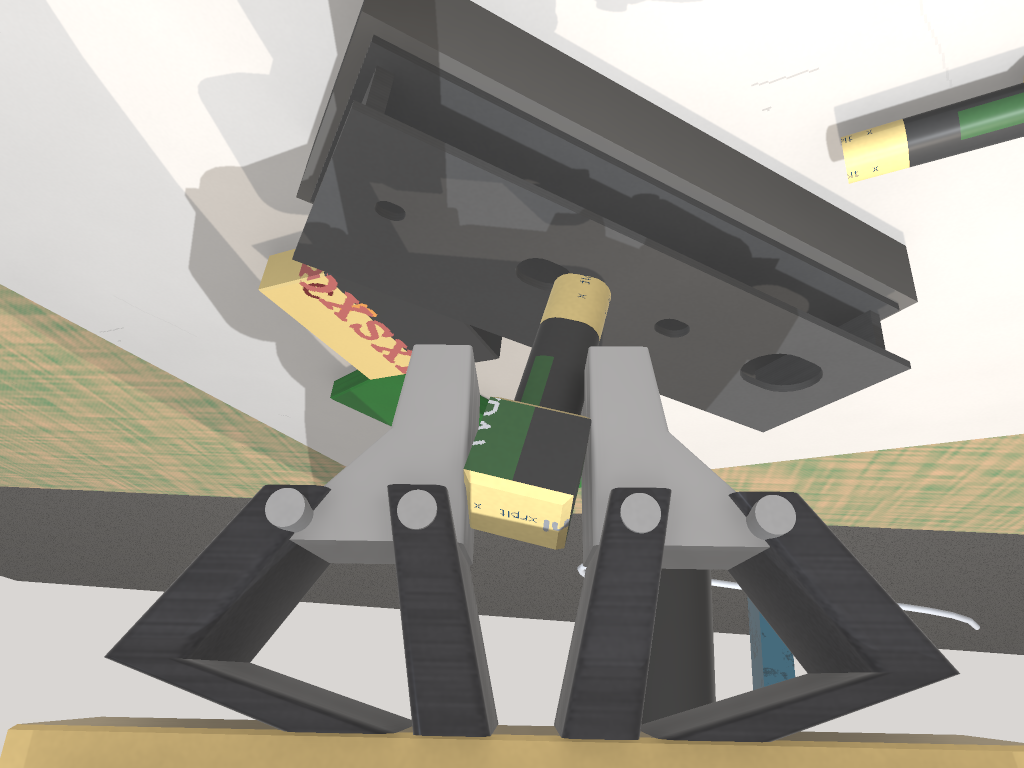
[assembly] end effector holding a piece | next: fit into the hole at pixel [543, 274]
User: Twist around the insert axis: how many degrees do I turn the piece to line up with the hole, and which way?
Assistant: 29°, clockwise

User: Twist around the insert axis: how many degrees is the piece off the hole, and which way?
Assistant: 29°, counterclockwise

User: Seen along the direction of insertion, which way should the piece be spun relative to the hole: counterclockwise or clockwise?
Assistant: It should be spun clockwise.

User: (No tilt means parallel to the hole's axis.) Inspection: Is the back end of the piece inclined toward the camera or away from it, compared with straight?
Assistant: The back end is inclined 12° toward the camera.

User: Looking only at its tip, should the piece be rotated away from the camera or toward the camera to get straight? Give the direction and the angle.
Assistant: Toward the camera, 12°

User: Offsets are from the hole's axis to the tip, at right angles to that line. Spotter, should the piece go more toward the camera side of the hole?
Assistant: No

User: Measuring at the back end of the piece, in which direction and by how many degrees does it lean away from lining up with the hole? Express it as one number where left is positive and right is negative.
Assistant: +9°

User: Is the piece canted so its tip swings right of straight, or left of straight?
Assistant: Right

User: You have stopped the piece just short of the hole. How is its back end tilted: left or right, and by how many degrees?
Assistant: Left, 9°

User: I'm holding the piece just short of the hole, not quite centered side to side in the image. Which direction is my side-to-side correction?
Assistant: Leftward.

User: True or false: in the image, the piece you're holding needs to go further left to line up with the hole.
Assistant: True

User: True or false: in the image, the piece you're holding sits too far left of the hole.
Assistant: False
